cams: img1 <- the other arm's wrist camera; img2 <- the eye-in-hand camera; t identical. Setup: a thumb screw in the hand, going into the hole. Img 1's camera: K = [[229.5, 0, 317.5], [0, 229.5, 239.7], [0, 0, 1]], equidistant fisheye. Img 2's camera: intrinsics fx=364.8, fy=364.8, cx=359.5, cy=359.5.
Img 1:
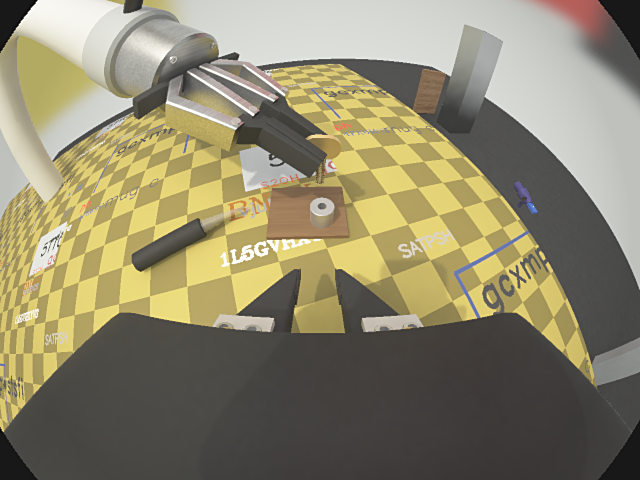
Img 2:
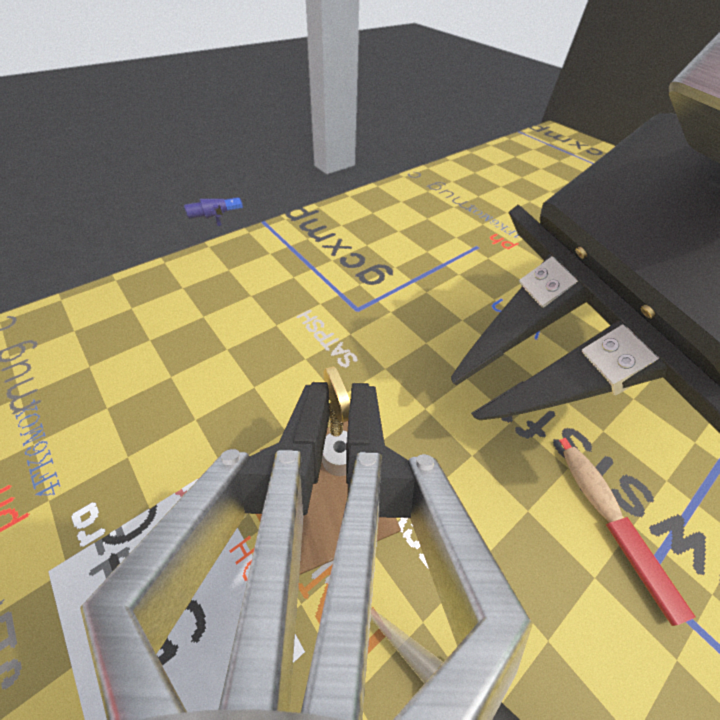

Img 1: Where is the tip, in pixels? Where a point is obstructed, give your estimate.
[319, 181]
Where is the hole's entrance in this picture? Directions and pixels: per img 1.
[322, 206]
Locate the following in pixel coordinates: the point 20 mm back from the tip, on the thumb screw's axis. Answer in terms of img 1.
[321, 157]
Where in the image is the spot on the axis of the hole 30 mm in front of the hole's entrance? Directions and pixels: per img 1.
[323, 174]
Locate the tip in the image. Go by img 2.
[336, 430]
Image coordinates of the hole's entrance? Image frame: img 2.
[339, 446]
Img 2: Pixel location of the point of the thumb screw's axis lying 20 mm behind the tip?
[336, 405]
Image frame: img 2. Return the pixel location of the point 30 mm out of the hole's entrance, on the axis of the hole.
[339, 415]
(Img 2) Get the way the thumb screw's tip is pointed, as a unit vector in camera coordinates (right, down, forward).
[-0.06, 0.64, 0.77]
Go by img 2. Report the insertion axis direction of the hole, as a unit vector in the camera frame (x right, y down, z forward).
[-0.04, 0.61, 0.79]
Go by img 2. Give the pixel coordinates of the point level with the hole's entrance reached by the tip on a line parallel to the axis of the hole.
[336, 451]
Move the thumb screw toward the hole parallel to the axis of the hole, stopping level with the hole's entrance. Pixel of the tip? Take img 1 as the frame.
[319, 203]
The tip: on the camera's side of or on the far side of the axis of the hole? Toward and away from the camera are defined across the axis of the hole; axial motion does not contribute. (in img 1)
Far side
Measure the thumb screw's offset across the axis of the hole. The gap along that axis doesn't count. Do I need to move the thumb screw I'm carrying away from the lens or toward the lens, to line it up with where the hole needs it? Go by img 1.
I need to move it toward the lens.
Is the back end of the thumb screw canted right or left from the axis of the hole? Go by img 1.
Right
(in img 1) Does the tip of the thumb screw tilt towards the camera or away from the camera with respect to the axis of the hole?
Away
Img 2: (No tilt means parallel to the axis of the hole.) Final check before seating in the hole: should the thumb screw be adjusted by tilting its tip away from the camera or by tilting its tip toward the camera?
It should be adjusted by tilting its tip 2° away from the camera.
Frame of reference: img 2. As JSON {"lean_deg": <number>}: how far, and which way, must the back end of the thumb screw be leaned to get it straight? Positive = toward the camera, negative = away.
{"lean_deg": 2}
